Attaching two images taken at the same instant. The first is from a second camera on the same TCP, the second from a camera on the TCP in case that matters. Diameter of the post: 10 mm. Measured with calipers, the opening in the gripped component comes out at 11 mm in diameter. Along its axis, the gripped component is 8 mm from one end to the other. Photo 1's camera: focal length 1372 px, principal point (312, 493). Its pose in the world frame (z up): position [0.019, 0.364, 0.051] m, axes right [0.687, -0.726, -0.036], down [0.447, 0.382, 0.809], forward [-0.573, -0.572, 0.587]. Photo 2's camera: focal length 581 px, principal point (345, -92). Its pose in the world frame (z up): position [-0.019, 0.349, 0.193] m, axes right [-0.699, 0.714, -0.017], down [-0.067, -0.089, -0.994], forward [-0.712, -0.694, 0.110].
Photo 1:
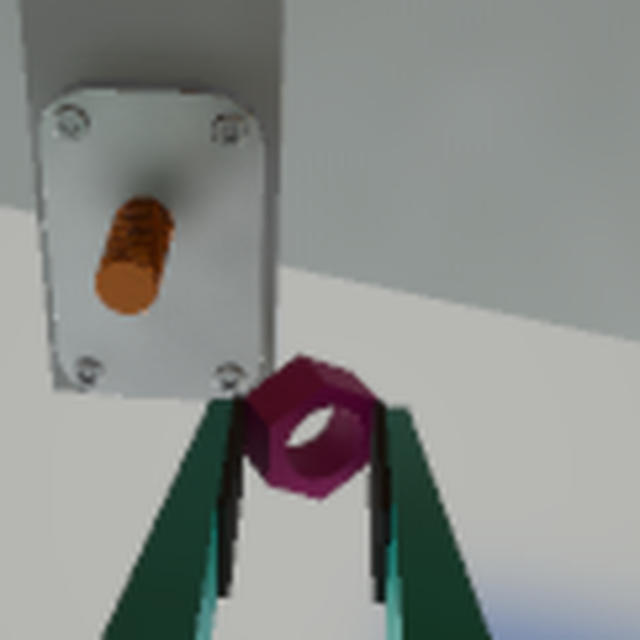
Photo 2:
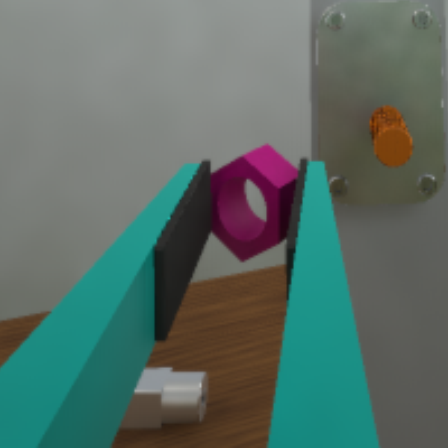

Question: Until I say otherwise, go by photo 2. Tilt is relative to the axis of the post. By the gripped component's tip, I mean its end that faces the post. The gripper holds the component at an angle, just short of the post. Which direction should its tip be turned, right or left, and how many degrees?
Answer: Left, 27 degrees

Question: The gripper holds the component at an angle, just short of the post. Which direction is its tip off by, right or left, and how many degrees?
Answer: Right, 27 degrees

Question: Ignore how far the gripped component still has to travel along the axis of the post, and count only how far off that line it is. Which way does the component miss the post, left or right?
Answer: left

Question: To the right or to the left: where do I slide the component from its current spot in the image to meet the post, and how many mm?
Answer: To the right, 27.0 mm
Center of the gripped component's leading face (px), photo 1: (296, 411)
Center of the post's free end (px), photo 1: (126, 288)
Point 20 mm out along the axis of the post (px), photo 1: (107, 353)
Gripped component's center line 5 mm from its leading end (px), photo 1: (313, 430)
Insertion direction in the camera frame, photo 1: [0.02, -0.59, 0.81]
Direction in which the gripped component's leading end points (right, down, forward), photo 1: [-0.44, -0.54, 0.72]
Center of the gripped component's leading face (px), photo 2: (268, 192)
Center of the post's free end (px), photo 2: (393, 147)
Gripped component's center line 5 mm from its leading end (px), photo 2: (253, 201)
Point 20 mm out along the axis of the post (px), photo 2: (401, 175)
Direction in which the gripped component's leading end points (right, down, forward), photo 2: [0.45, 0.09, 0.89]
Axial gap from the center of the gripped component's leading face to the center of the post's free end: 31.5 mm
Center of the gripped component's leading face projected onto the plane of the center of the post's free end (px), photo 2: (284, 144)
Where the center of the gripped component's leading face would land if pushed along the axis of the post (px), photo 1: (302, 301)
